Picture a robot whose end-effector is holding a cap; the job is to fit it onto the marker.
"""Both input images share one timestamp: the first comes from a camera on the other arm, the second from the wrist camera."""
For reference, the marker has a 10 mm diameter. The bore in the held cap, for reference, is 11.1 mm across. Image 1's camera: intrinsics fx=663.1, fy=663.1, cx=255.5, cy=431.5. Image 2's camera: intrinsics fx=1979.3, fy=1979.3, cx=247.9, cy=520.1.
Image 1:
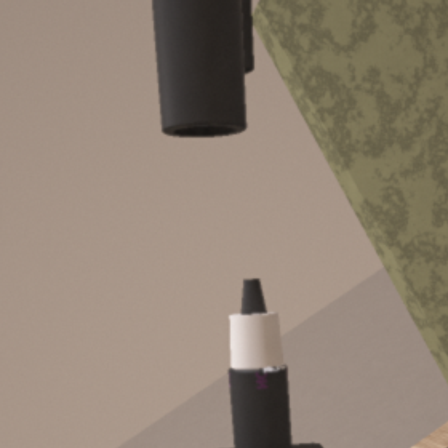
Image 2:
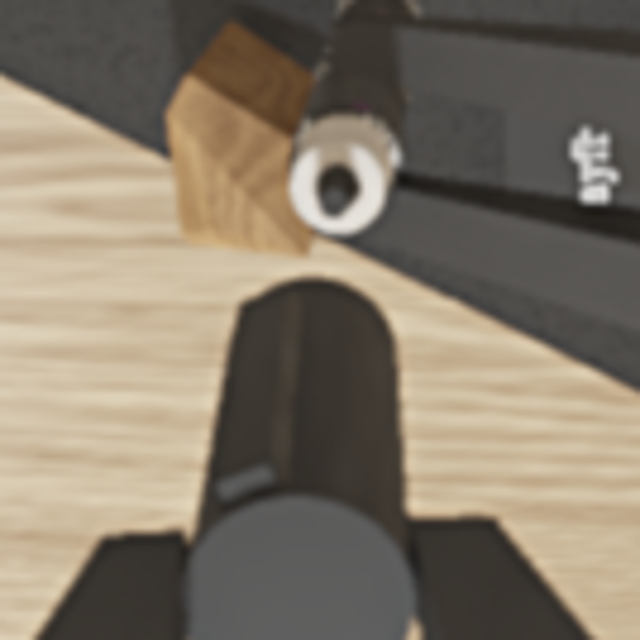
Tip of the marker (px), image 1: [251, 278]
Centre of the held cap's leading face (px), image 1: [204, 131]
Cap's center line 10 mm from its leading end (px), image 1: [200, 67]
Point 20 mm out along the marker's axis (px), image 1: [243, 162]
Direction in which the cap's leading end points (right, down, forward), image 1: [0.04, 0.96, 0.28]
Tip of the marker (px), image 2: [333, 204]
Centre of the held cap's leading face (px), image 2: [312, 357]
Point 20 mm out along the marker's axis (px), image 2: [318, 265]
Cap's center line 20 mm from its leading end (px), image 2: [307, 442]
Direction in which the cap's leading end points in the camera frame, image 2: [0.05, -0.40, 0.92]
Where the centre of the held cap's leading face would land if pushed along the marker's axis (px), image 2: [332, 270]
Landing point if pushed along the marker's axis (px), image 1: [216, 281]
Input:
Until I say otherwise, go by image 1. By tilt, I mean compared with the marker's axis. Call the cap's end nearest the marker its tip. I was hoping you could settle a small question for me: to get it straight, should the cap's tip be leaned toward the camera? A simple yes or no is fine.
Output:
Yes
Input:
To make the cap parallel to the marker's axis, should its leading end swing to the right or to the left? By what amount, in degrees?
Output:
1.4 degrees right
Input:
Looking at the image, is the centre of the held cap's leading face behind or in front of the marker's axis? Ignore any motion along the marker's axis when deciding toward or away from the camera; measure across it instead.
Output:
In front
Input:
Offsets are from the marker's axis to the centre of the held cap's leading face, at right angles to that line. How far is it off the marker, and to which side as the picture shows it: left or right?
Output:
6 mm to the left
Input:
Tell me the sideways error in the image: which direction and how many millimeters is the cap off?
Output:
Left, 6 mm
